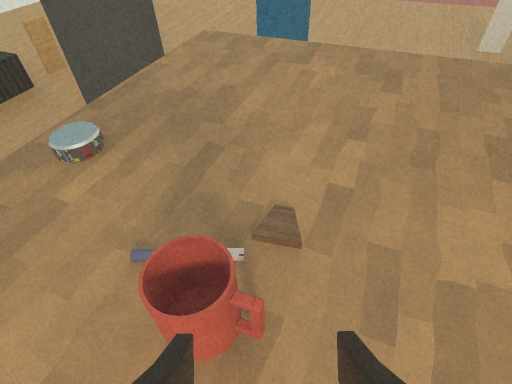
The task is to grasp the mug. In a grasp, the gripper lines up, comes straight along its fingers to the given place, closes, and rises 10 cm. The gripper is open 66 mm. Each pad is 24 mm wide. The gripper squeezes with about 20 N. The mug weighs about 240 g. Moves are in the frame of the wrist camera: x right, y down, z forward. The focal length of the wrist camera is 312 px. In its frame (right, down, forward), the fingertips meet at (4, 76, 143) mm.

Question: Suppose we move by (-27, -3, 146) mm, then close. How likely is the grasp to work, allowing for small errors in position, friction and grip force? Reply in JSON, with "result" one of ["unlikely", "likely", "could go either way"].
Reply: {"result": "likely"}

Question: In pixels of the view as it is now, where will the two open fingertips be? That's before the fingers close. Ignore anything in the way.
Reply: (196, 271) and (267, 270)

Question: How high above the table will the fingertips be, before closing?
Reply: 81 mm
